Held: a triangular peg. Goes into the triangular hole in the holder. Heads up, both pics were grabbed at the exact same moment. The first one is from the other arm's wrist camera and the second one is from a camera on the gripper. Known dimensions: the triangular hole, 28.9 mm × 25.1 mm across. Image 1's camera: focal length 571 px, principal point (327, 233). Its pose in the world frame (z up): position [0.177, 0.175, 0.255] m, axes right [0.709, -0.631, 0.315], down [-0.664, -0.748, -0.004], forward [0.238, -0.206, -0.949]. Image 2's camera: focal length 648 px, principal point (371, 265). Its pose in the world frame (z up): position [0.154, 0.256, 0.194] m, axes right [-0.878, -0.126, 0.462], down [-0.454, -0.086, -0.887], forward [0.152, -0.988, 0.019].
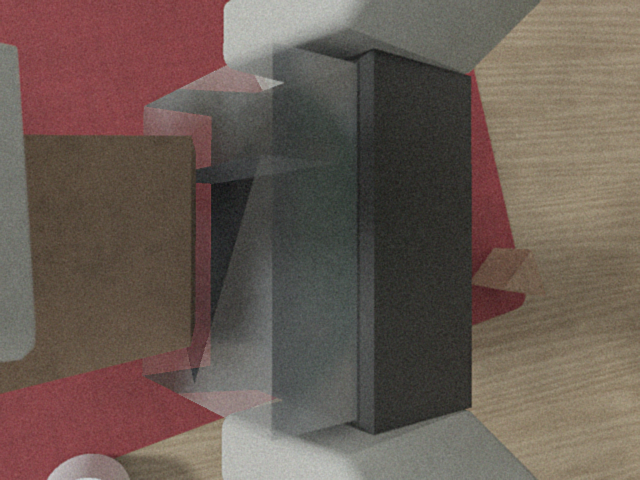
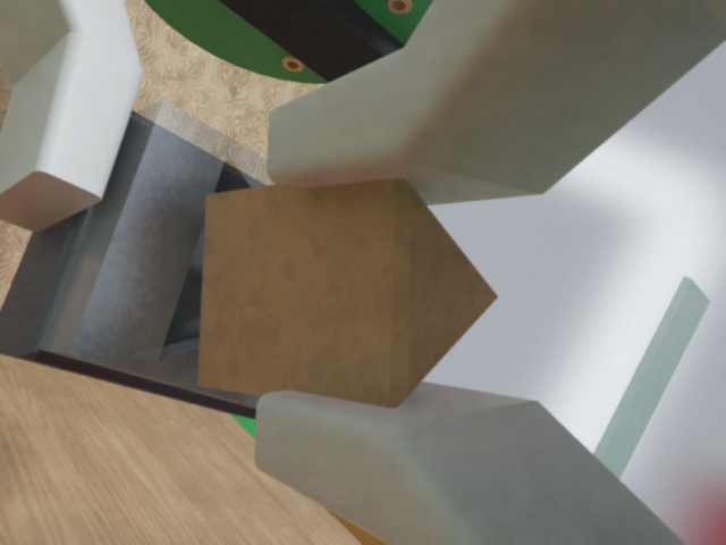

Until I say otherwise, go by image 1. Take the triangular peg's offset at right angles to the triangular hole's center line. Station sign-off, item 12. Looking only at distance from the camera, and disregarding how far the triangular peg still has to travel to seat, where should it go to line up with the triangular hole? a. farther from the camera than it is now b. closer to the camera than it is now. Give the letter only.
b
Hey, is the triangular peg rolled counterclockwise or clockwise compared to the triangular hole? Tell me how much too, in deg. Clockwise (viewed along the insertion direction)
counterclockwise, 17°
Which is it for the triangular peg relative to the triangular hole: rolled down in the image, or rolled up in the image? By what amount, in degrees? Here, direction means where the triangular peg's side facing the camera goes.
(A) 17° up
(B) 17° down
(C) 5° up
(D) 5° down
A
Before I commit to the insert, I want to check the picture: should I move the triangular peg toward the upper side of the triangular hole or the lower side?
Move it toward the lower side in the picture.
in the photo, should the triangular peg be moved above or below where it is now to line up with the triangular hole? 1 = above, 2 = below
2
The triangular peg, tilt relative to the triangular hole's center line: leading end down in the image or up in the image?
up
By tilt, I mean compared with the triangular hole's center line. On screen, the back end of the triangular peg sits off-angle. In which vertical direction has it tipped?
Down
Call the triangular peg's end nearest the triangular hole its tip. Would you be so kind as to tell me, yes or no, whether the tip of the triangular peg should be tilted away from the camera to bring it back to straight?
No
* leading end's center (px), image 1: (173, 231)
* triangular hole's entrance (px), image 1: (195, 240)
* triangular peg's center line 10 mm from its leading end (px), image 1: (86, 240)
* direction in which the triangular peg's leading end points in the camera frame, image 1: [0.76, -0.10, 0.64]
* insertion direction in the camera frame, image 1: [0.78, 0.01, 0.62]
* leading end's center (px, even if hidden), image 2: (239, 291)
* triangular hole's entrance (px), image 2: (246, 274)
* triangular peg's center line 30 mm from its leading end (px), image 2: (424, 292)
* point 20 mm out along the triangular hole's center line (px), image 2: (342, 269)
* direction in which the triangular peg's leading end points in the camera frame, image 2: [-0.77, 0.02, 0.64]
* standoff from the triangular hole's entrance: 1 mm
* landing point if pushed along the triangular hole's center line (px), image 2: (233, 291)
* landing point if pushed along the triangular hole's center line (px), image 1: (184, 231)
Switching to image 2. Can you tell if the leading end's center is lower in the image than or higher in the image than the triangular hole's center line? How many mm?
lower, 2 mm
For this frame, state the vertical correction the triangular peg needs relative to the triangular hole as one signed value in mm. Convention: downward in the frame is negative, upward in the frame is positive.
+2 mm
